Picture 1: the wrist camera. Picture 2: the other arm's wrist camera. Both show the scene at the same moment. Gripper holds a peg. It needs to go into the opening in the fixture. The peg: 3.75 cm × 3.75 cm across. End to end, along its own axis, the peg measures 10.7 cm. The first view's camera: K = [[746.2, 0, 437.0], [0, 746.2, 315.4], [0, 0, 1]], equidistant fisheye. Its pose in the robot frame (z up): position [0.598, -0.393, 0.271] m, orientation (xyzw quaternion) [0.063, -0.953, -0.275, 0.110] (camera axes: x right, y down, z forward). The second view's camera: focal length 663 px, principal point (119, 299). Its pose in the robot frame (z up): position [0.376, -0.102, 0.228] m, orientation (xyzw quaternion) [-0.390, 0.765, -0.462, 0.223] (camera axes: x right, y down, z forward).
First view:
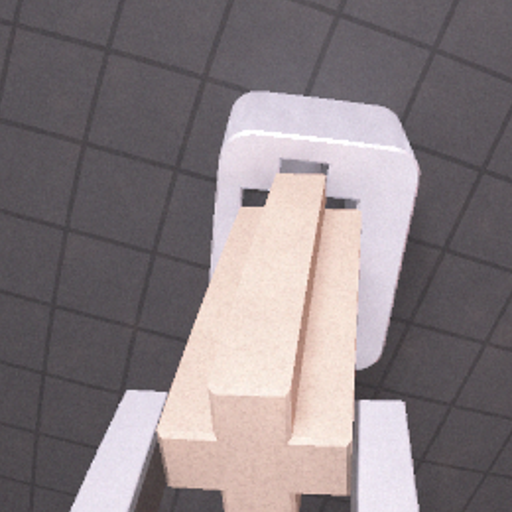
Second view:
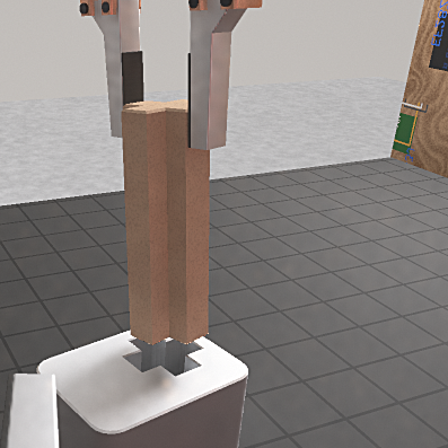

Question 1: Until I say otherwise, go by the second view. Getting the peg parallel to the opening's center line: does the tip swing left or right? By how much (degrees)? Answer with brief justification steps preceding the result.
Tip at (168, 329)
50 mm back along its center line: (167, 231)
If it were straight, that would be at (174, 234)
The difference has a component of 7.8 px left
At about 2.18 px/mm, that's 7.8 / 2.18 = 3.6 mm
Its back end leans asin(3.6 / 50) = 4° that way, so its tip points right
So: Left, 4°
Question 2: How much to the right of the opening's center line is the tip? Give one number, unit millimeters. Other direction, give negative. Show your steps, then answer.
Tip at (168, 329), opening at (163, 352)
Gap along the axis ≈ 13.3 mm
Pushed straight in, it lands at (167, 351)
Its miss has a component of 3.8 px right
Scale that way ≈ 2.0 px/mm
Offset = 3.8 / 2.0 = 1.9 mm
So: +1.9
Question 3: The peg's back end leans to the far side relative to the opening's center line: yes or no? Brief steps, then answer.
If it were straight, the peg would be seen about 59° from end-on
It's seen about 64° from end-on
Its back end leans 64 - 59 = 5° to the far side, so its tip points to the near side
So: Yes
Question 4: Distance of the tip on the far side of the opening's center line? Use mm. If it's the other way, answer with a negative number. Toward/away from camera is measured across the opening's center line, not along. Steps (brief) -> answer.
The second view: tip at (168, 329), opening at (163, 352)
The first view: tip at (301, 228), opening at (297, 216)
Let g be the gap along the axis, d the offset away from the second view's camera, and s the offset to the right in the second view
s ≈ 1.9 mm
In the second view it looks 11.5 mm out along the axis: 0.84 g + 0.54 d = 11.5
In the first view it looks 4.0 mm out along the axis: 0.42 g - 0.68 d - 0.6 s = 4.0
Solving: g = 13.3 mm, d = 0.6 mm
So: +0.6
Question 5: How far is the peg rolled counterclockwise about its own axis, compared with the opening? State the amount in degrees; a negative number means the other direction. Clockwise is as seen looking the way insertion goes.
+7
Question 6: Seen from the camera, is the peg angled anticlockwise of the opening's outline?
Yes
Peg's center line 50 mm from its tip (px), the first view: (283, 313)
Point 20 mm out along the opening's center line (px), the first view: (298, 243)
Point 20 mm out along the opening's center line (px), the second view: (165, 317)
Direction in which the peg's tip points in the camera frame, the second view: [0.04, 0.92, 0.39]
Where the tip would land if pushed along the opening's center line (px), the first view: (300, 211)
